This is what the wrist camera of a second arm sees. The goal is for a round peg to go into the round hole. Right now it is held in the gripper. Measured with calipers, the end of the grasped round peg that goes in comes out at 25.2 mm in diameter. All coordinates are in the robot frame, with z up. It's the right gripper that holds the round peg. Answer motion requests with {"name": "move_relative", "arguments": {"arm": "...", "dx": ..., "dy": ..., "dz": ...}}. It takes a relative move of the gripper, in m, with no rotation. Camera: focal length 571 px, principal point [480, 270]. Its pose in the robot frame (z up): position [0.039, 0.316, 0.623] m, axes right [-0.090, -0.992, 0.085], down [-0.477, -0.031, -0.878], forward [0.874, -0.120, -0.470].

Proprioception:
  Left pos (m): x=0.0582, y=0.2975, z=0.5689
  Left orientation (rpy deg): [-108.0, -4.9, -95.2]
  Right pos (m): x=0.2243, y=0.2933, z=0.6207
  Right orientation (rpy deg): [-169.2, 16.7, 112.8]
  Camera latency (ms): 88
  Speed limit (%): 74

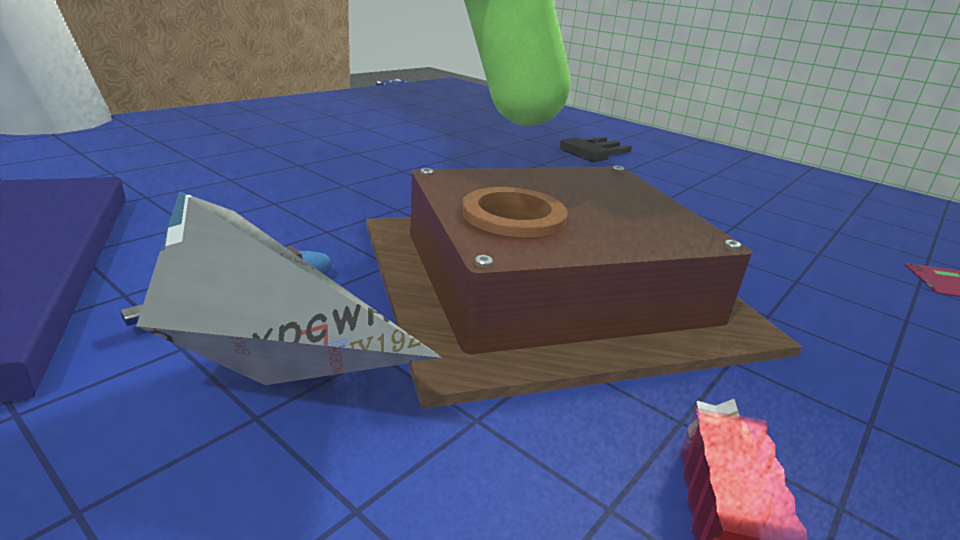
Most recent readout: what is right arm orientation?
[-169.2, 16.7, 112.8]
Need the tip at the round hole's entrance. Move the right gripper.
{"name": "move_relative", "arguments": {"arm": "right", "dx": 0.0020, "dy": 0.0043, "dz": -0.0293}}
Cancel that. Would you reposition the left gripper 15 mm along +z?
{"name": "move_relative", "arguments": {"arm": "left", "dx": 0.0000, "dy": 0.0000, "dz": 0.0150}}
